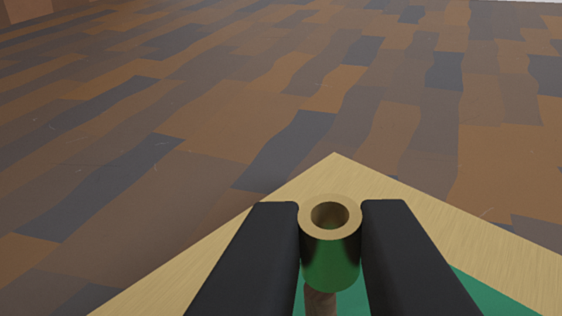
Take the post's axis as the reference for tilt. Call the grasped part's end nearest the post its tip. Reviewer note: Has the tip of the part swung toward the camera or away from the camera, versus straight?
The tip has swung 3° away from the camera.
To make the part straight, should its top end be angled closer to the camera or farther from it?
It should be angled farther from the camera.
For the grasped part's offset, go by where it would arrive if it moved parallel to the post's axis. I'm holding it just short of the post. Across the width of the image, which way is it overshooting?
To the right.
